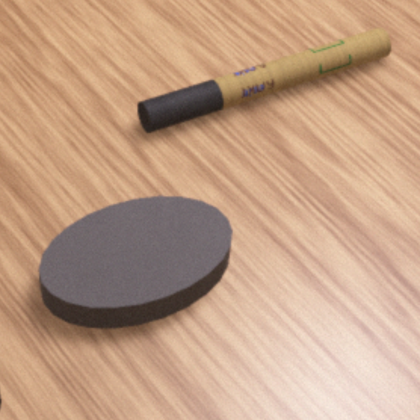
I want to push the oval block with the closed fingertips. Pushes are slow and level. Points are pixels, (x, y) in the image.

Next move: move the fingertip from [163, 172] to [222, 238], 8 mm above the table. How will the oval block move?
It slides, and turns clockwise by about 35° (seen from above).
